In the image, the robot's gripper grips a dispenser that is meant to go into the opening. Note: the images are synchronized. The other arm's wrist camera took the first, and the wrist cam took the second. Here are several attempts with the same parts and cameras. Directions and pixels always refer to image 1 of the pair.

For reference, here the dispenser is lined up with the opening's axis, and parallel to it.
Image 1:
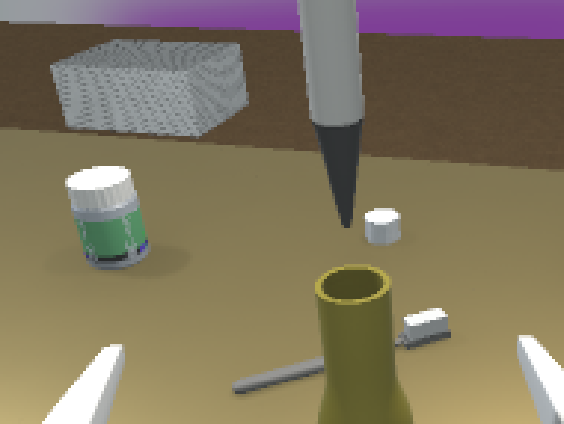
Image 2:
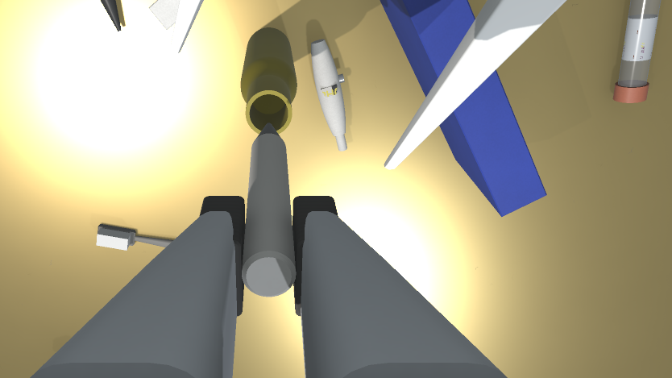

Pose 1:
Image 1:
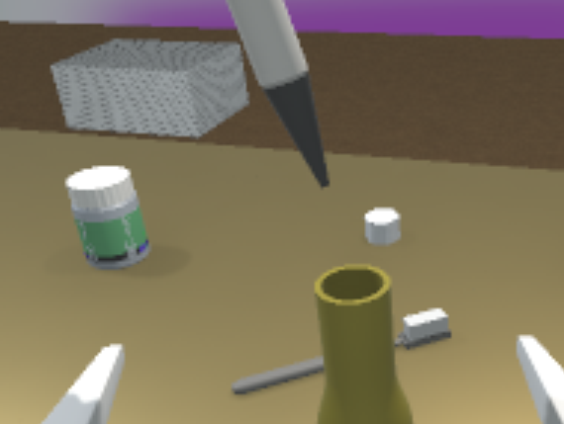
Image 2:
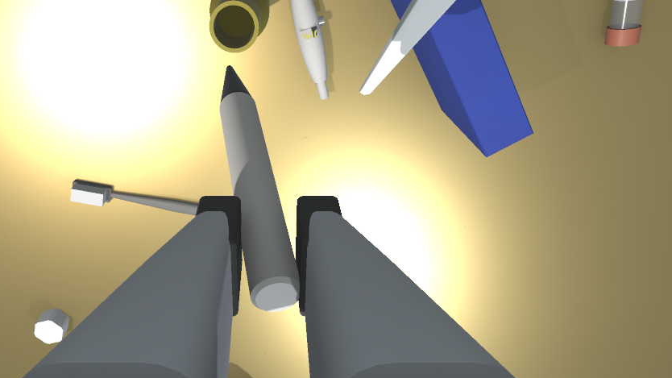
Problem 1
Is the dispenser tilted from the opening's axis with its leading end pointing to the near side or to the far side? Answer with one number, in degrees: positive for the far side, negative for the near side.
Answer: -10

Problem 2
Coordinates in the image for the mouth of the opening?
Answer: (352, 283)

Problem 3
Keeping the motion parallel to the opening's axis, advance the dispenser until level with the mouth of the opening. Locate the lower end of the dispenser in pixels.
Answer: (333, 266)

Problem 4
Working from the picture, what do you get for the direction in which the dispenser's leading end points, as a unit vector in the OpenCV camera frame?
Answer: [0.31, 0.87, 0.38]

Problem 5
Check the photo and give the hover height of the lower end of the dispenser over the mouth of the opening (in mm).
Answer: 22

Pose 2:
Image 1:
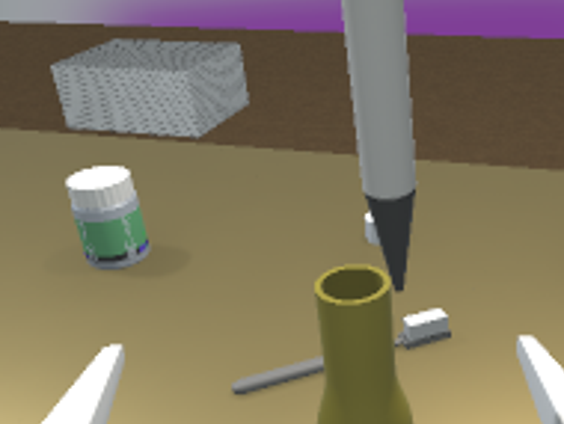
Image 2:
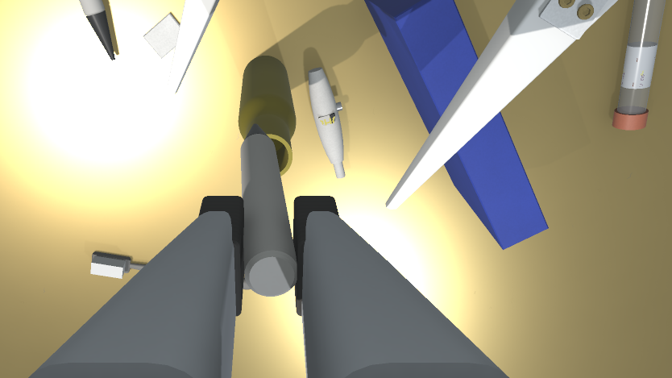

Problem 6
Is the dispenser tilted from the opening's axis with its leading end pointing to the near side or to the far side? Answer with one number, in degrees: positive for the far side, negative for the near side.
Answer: +1

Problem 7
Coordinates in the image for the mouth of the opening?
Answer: (352, 283)

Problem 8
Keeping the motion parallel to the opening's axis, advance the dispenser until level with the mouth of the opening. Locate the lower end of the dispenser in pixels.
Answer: (399, 299)

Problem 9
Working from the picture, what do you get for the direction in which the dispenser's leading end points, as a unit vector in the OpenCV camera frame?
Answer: [0.07, 0.84, 0.54]

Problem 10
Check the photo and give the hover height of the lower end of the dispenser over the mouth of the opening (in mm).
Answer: 3

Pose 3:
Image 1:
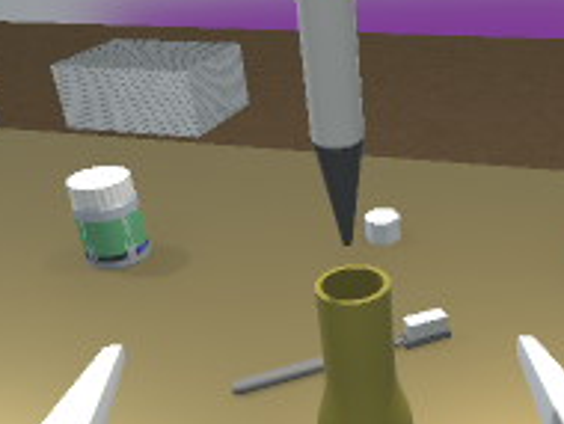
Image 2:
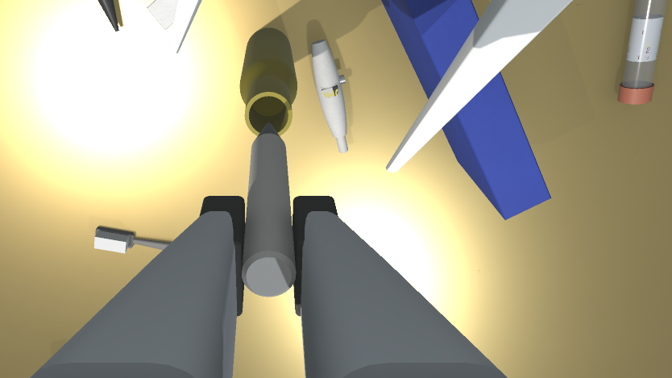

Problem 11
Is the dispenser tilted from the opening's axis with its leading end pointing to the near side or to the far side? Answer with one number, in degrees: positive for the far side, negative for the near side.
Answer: 0

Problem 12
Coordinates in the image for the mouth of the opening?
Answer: (352, 283)

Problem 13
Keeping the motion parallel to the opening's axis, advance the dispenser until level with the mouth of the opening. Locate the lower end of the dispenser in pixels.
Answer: (351, 282)

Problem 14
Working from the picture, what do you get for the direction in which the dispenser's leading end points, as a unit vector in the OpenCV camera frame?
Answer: [0.04, 0.85, 0.52]

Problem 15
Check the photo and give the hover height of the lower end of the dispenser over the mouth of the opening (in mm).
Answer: 11
